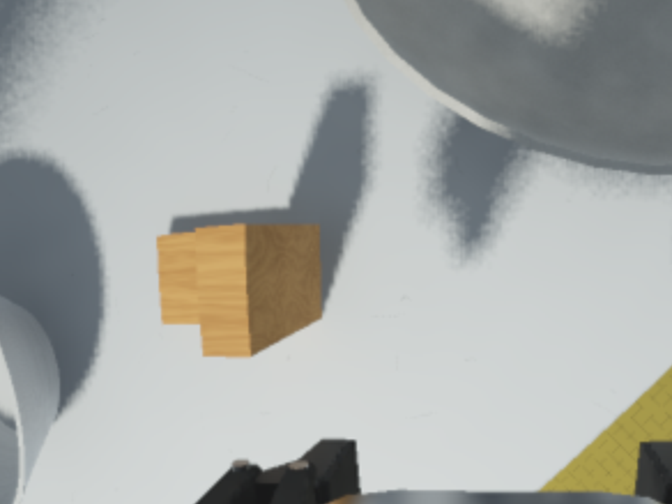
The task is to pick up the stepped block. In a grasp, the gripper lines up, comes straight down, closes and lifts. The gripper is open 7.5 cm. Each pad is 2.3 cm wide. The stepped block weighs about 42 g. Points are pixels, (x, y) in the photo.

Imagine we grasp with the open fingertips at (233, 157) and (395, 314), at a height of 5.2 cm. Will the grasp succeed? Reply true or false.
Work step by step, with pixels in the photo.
Way in: clear.
The fingers overlap it by 1.8 cm from their tips.
They meet a corner or a slope.
That's too steep for friction to hold.
Answer: false
